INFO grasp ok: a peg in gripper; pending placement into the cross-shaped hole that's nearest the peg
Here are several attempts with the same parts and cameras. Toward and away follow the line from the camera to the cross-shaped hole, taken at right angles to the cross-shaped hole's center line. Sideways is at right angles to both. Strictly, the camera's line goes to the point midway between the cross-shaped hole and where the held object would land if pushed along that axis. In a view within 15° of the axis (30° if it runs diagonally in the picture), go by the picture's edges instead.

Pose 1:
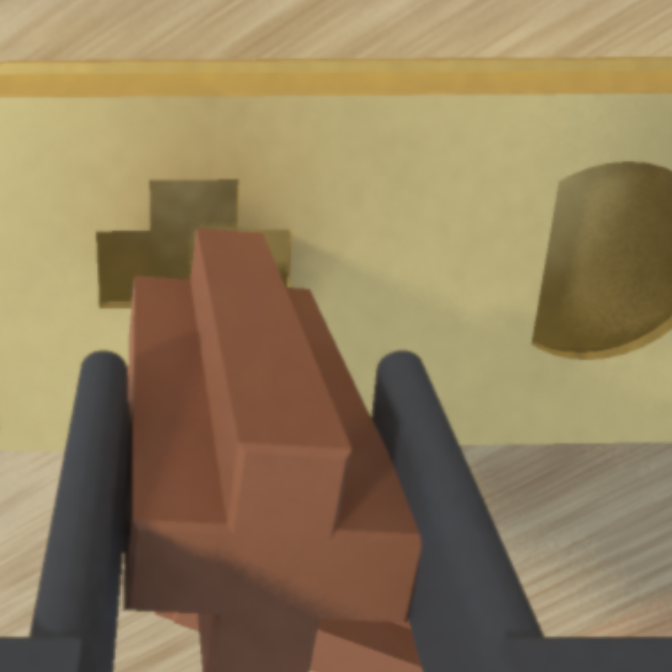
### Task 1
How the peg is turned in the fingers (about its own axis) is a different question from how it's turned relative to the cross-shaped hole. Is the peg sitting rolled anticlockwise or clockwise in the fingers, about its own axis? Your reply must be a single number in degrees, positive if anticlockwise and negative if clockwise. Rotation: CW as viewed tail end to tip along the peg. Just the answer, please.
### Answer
-6

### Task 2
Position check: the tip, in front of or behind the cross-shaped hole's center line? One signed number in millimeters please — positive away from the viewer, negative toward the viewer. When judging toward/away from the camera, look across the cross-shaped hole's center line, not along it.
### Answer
4.5

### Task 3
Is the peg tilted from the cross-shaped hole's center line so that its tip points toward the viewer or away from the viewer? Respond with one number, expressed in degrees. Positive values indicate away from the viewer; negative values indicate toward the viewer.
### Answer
4

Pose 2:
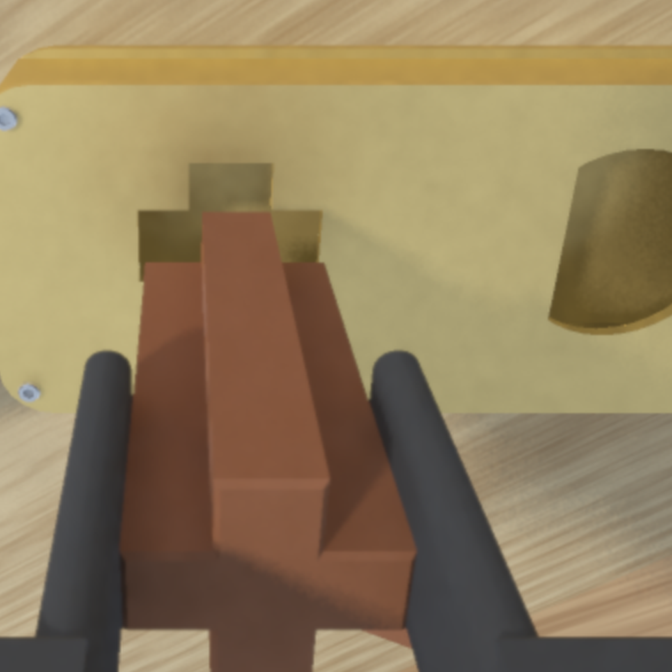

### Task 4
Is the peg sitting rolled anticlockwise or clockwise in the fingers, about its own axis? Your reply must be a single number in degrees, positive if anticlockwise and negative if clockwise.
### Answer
0

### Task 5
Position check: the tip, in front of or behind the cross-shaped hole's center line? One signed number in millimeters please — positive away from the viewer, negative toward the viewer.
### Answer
0.0

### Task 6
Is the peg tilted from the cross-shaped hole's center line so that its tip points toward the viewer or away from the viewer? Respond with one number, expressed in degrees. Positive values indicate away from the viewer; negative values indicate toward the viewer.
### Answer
0

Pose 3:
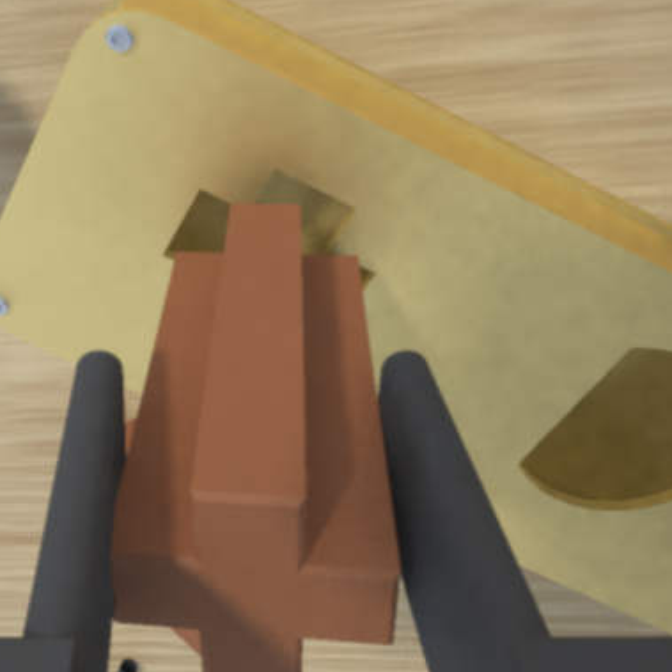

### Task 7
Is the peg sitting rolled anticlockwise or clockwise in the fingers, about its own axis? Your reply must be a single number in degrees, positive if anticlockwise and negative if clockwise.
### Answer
3

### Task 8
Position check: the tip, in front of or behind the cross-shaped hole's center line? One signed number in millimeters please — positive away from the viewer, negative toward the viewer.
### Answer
-0.5

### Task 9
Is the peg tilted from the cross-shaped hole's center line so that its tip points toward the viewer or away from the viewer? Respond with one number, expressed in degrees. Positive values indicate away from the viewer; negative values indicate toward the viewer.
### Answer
0

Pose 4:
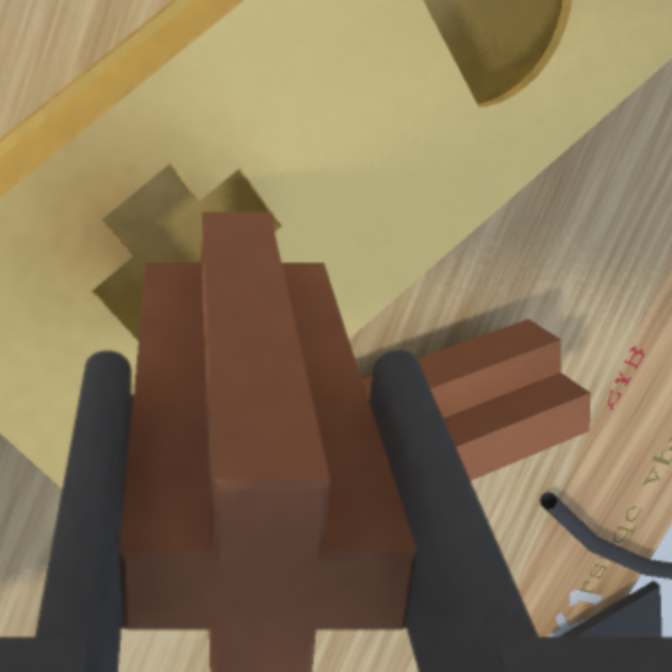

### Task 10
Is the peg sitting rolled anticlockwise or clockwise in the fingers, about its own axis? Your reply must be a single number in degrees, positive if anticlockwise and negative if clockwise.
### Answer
0

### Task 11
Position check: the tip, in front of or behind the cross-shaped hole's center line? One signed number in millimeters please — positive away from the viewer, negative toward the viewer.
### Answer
3.2

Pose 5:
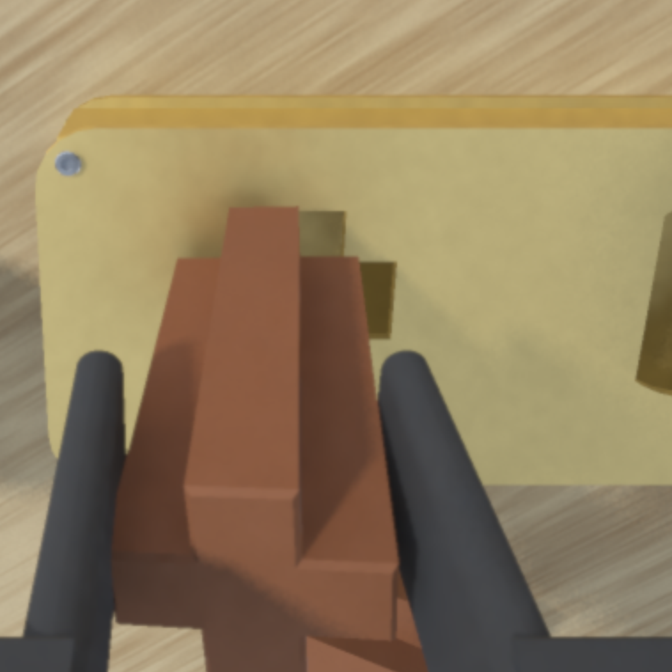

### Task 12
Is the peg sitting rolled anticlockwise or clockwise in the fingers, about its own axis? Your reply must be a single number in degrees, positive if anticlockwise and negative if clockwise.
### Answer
5

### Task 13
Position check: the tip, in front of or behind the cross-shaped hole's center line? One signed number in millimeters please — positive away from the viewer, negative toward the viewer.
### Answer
-6.8

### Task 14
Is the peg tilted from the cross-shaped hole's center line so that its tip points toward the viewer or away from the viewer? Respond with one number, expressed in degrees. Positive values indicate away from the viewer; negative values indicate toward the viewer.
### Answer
-6

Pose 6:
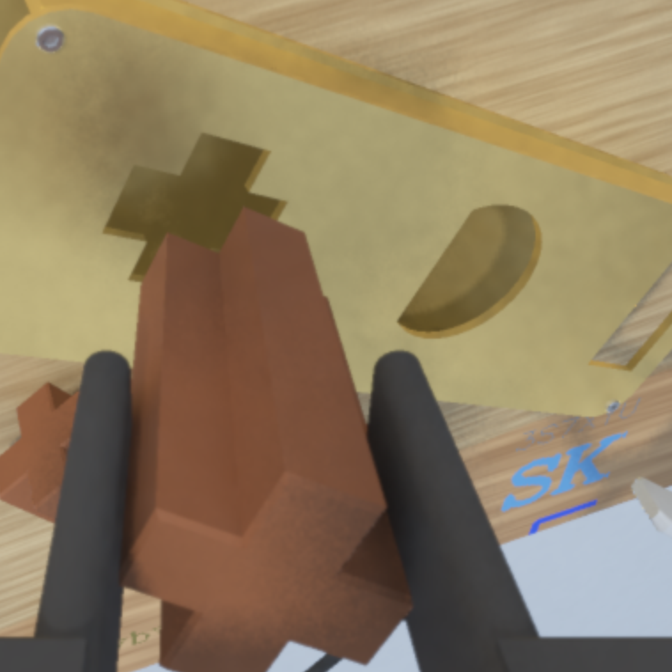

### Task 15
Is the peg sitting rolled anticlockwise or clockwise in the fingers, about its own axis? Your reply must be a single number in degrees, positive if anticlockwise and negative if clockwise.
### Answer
-25

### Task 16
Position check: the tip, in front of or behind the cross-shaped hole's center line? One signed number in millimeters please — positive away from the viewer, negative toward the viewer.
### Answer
0.5

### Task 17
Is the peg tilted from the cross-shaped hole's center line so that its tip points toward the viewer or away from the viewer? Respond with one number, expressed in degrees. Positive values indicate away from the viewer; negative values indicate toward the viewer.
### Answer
17

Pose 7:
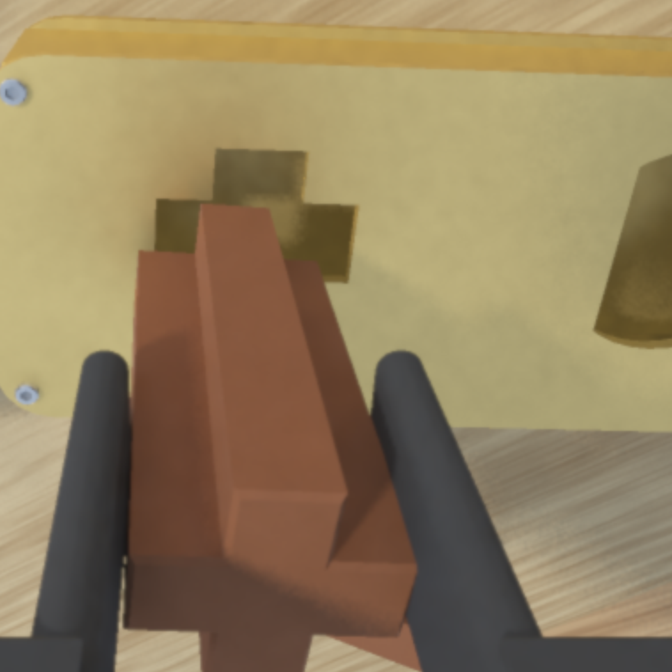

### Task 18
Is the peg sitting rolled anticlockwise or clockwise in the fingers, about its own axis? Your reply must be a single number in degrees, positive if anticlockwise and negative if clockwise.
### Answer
-5

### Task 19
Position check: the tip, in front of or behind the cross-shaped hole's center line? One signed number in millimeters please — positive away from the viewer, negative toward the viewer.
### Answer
4.5

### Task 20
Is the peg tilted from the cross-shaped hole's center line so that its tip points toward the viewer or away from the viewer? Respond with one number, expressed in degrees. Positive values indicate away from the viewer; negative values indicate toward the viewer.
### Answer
-2

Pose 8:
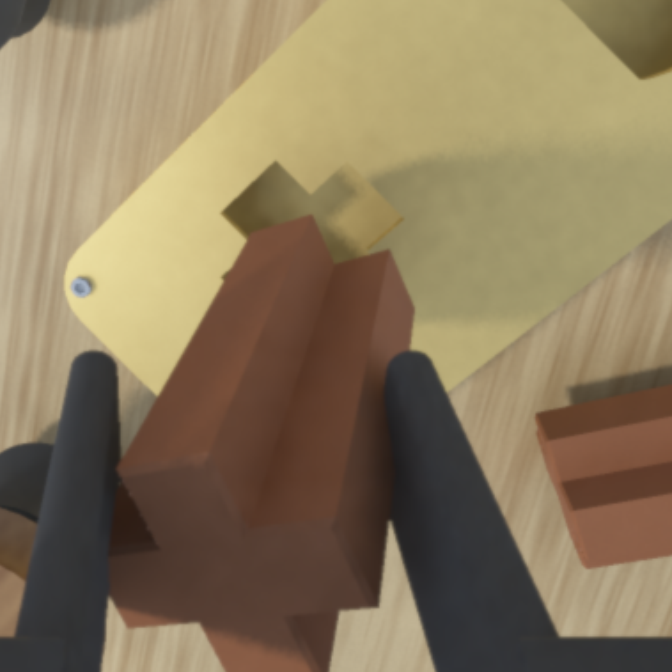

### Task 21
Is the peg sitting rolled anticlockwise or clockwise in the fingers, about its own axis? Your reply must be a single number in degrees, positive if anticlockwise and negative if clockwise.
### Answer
26

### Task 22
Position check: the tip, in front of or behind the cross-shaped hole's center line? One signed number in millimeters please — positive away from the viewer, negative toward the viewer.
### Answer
1.7

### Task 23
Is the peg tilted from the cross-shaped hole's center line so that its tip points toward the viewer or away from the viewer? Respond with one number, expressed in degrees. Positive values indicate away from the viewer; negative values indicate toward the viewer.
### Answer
-9
